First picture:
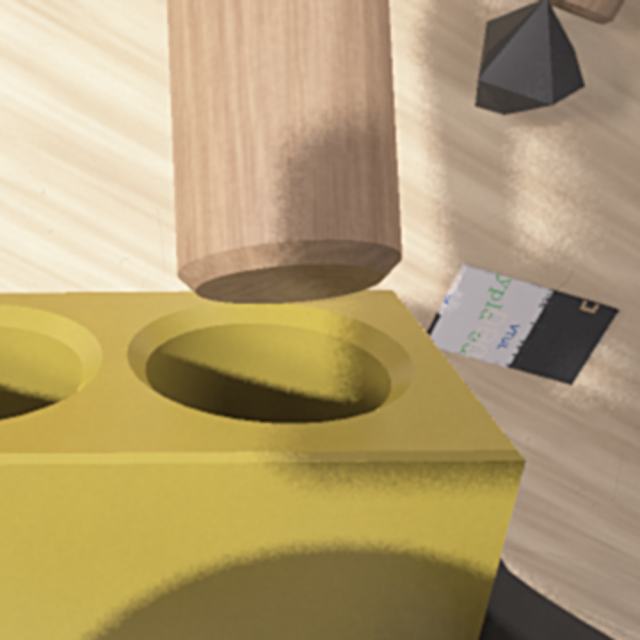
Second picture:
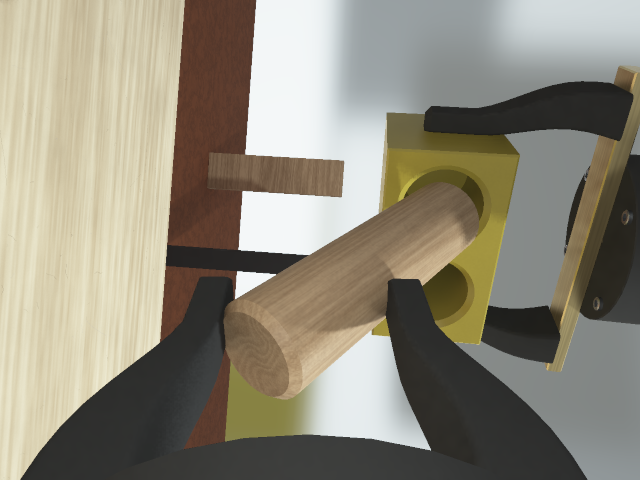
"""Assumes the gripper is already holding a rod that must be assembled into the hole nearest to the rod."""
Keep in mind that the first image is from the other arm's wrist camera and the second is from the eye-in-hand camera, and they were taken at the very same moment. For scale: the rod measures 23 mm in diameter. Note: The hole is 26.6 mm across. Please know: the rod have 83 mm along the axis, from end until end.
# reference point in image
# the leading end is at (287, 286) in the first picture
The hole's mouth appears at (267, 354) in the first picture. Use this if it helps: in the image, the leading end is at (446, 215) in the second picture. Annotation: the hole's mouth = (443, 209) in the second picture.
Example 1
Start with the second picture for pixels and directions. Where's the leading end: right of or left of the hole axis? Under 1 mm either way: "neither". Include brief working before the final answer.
Leading end at (446, 215), hole at (443, 209)
Gap along the axis ≈ 7.9 mm
Pushed straight in, it lands at (443, 205)
Its miss has a component of 1.7 px right
Scale that way ≈ 3.14 px/mm
Offset = 1.7 / 3.14 = 0.5 mm
So: neither

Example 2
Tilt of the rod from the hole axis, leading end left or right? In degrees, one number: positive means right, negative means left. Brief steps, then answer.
Leading end at (446, 215)
50 mm back along its center line: (351, 283)
If it were straight, that would be at (470, 307)
The difference has a component of 110.8 px left
At about 4.27 px/mm, that's 110.8 / 4.27 = 25.9 mm
Its tail end leans asin(25.9 / 50) = 31° that way, so its leading end points right
So: 31

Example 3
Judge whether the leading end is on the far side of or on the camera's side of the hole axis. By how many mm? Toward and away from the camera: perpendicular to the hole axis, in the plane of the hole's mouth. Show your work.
The second picture: leading end at (446, 215), hole at (443, 209)
The first picture: leading end at (287, 286), hole at (267, 354)
Let g be the gap along the axis, d the offset away from the second picture's camera, and s the offset to the right in the second picture
s ≈ 0.5 mm
In the second picture it looks 2.0 mm out along the axis: 0.42 g + 0.91 d = 2.0
In the first picture it looks 7.3 mm out along the axis: 0.91 g - 0.22 d - 0.36 s = 7.3
Solving: g = 7.9 mm, d = -1.4 mm
So: Camera's side, 1.4 mm
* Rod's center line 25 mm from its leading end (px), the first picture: (277, 52)
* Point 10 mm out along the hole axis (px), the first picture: (275, 266)
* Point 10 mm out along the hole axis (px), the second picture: (446, 222)
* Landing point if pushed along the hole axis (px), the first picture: (281, 354)
